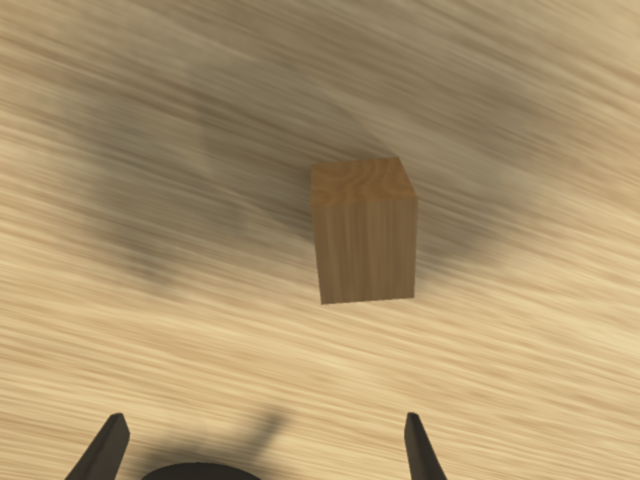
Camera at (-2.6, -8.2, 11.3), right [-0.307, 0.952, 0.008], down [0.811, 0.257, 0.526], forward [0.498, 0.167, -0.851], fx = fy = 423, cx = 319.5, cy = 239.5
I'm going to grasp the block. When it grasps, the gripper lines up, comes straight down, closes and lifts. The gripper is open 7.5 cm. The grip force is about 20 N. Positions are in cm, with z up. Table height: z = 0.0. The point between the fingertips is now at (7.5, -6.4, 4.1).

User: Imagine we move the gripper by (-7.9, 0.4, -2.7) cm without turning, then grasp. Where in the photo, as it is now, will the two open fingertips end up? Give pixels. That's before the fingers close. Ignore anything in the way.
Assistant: (218, 119) and (540, 120)

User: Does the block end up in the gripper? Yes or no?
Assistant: No

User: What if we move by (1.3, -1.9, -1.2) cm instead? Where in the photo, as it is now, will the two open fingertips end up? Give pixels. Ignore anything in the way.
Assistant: (74, 403) and (324, 402)

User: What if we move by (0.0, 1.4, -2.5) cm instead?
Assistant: (201, 362) and (432, 362)

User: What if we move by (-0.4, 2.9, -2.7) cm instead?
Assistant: (248, 359) and (474, 359)
